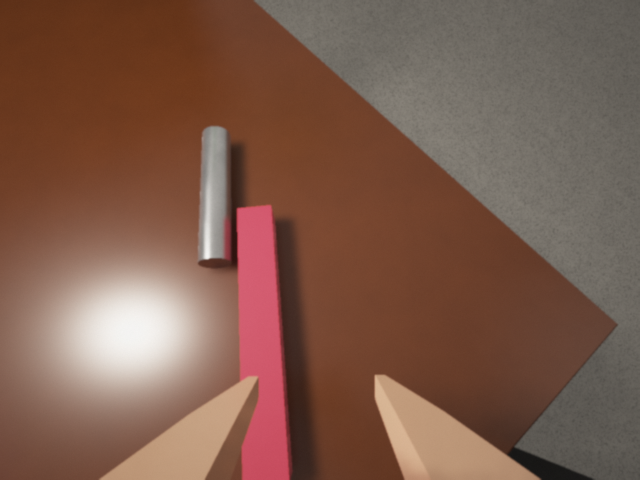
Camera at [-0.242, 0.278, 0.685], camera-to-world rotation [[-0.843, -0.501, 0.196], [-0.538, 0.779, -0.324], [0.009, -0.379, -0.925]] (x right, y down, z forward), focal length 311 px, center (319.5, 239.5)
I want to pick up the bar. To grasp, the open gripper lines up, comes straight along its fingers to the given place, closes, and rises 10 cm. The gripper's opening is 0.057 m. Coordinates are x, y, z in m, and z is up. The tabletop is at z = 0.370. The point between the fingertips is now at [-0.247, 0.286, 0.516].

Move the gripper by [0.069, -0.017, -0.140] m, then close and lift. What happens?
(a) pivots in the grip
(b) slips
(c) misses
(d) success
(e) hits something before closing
d

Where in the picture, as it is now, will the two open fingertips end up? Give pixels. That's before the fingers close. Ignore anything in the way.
[236, 319] and [295, 319]
